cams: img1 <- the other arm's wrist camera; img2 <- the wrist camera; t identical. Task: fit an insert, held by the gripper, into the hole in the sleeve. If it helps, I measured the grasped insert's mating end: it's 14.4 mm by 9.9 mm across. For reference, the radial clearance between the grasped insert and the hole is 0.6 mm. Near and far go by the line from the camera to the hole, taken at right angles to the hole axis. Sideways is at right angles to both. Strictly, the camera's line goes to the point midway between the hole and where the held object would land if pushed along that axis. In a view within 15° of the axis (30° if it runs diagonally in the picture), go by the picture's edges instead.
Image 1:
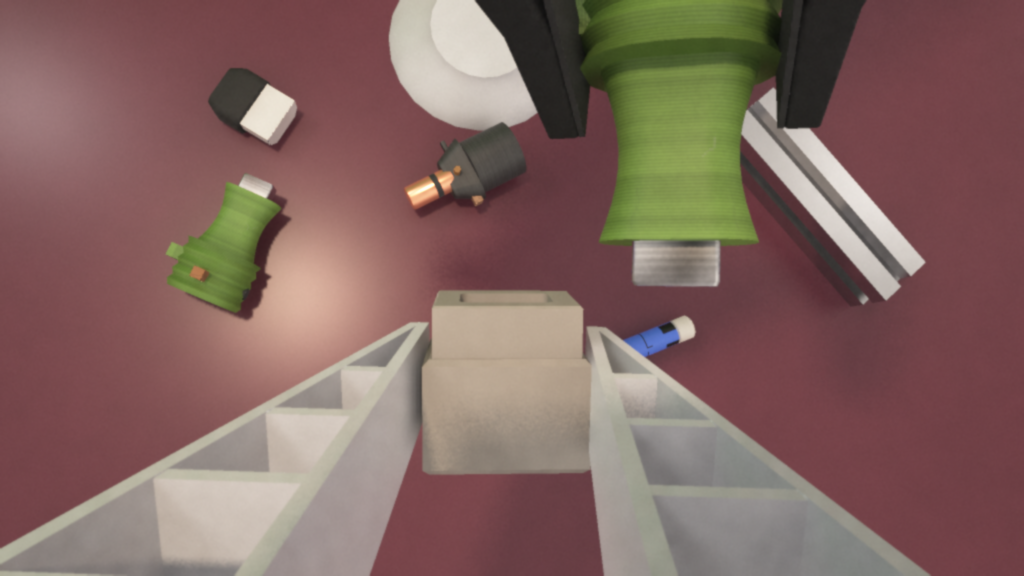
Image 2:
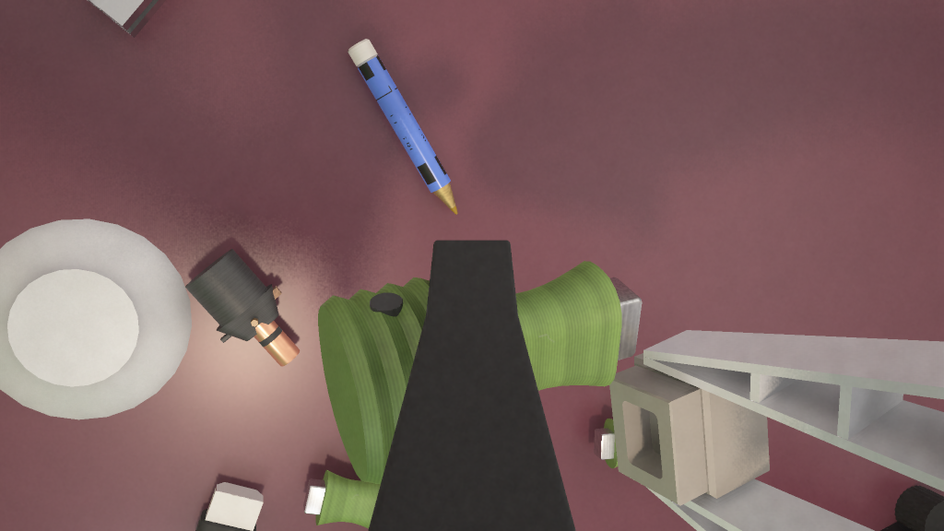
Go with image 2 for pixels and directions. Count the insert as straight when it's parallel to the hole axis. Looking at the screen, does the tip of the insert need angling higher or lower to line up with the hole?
Higher
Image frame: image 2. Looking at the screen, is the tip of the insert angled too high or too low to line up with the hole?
Too low
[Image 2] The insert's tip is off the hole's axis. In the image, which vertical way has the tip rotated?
Down
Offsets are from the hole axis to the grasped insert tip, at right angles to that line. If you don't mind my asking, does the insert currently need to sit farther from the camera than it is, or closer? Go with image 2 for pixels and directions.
farther
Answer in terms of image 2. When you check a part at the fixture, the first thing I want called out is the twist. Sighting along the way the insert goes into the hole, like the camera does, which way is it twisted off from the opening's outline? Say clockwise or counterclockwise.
clockwise
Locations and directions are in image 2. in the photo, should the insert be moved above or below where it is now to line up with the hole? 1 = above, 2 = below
2
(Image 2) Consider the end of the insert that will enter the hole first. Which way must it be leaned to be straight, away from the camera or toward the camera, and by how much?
Away from the camera, 6.2°
